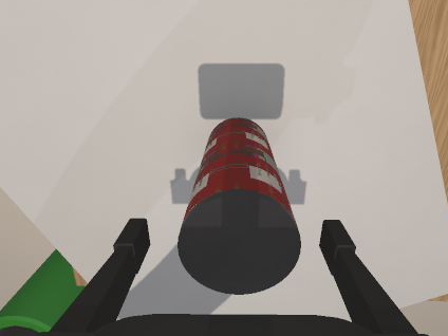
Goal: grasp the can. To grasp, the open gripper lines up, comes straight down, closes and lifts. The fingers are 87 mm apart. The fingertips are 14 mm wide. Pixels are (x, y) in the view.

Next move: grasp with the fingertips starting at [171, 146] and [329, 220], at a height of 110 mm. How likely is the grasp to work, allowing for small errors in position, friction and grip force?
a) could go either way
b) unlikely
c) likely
a
